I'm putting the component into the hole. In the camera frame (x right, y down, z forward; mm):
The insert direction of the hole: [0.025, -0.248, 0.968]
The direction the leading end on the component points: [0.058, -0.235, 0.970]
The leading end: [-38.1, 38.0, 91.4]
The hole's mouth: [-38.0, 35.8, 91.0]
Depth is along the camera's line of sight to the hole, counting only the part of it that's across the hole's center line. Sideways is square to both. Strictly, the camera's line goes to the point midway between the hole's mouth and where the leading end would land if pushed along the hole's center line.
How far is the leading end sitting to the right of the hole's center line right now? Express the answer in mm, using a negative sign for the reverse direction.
1.1
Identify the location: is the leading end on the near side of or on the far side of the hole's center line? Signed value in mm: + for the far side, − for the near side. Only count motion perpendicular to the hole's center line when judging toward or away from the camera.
1.9
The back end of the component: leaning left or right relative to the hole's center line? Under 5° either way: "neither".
neither
